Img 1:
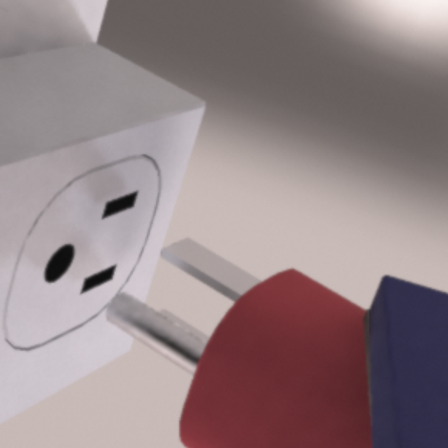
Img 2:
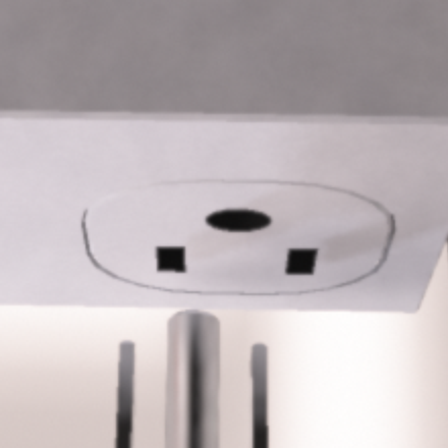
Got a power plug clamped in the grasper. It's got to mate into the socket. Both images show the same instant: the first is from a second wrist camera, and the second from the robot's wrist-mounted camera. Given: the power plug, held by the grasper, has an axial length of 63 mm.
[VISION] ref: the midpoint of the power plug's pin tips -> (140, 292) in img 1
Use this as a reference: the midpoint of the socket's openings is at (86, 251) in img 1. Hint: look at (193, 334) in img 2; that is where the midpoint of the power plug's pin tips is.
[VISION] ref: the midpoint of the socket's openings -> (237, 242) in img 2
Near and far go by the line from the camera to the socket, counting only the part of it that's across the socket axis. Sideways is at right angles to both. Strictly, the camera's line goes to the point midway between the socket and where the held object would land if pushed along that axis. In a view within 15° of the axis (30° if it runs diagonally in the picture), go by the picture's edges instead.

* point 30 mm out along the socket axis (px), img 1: (259, 358)
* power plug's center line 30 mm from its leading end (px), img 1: (312, 400)
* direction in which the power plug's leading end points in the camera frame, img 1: [-0.83, -0.44, 0.35]
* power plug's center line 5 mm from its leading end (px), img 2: (192, 387)
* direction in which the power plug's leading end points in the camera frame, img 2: [0.03, -0.86, 0.50]
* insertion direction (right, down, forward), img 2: [0.03, -0.86, 0.50]
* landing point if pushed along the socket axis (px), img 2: (194, 257)
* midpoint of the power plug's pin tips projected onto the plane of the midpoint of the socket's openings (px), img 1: (99, 267)
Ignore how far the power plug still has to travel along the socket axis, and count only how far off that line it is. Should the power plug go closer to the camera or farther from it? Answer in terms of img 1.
Closer
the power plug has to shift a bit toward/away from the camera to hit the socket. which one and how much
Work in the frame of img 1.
toward, 5.8 mm
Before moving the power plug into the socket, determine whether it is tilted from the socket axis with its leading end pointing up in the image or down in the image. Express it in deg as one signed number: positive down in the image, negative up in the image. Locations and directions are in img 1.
0
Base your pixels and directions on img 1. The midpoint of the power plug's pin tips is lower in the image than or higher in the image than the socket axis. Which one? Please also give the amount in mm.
lower, 0.9 mm
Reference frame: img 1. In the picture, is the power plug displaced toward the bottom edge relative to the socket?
Yes
